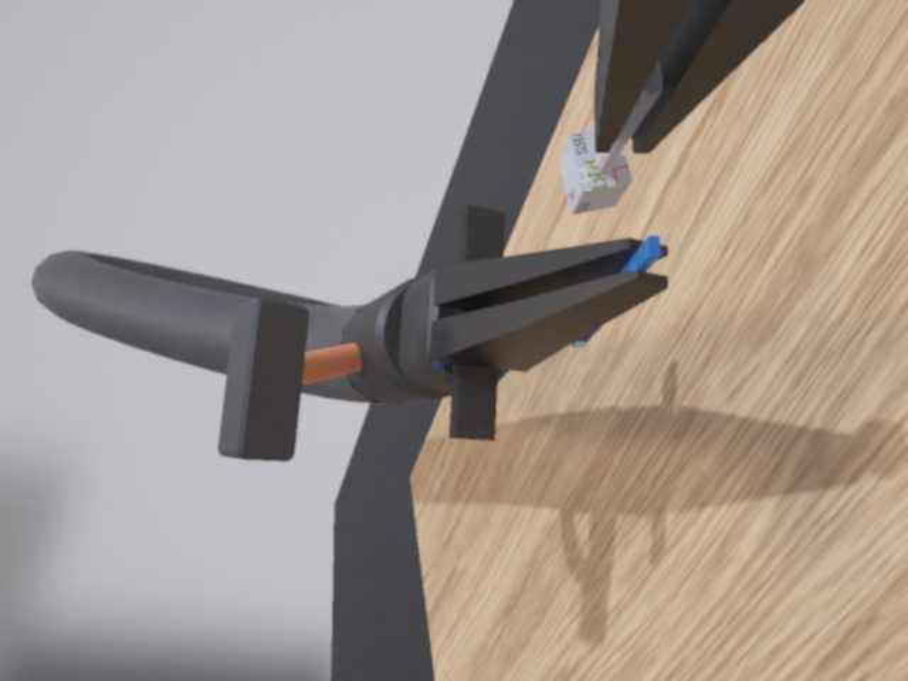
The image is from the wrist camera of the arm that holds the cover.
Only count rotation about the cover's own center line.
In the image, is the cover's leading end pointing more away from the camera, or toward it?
away

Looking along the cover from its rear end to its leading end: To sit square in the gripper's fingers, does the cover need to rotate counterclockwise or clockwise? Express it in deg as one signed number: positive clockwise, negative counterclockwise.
14
